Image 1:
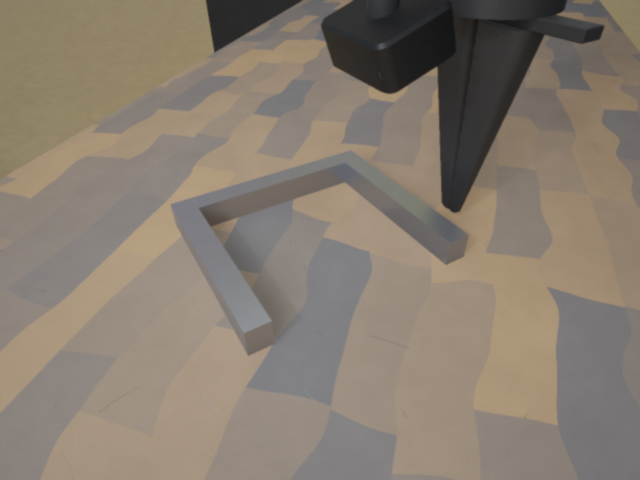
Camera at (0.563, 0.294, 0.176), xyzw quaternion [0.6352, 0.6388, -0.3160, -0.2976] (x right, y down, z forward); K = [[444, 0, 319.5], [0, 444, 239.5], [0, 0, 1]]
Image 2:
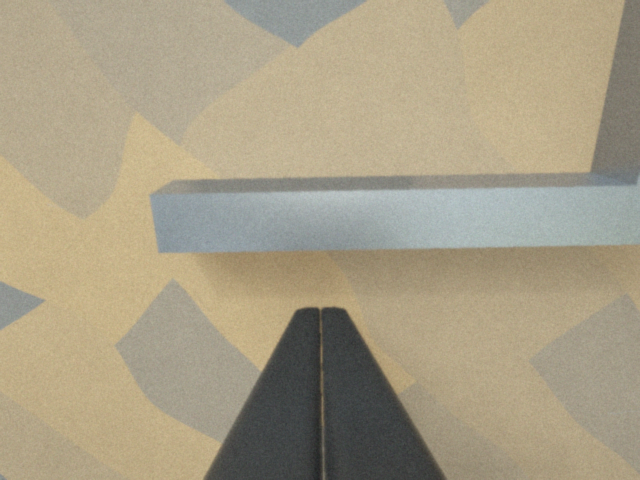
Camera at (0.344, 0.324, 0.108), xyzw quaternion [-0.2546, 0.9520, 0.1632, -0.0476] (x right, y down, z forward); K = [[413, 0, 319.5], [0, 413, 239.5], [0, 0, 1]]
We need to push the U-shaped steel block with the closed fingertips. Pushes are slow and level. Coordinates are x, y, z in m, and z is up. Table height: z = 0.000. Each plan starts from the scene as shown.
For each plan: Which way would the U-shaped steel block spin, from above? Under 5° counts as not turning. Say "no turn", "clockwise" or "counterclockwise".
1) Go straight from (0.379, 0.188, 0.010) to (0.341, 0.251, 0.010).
no turn
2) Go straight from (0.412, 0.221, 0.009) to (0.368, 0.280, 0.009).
counterclockwise
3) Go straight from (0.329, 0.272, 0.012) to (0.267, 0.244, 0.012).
no turn
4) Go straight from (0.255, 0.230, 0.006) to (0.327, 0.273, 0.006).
no turn
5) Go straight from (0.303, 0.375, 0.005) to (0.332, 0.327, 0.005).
clockwise
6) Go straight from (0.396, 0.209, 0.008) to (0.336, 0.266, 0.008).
no turn
